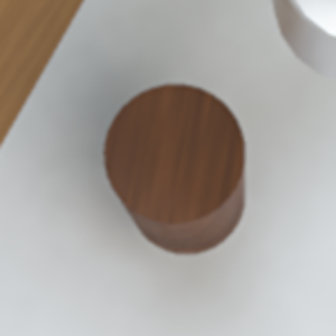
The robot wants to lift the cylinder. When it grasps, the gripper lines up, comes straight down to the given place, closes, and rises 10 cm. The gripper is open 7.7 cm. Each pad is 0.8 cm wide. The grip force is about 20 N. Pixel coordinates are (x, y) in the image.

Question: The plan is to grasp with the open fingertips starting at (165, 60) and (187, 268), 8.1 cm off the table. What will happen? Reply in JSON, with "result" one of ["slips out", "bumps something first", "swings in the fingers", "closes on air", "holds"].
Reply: {"result": "holds"}
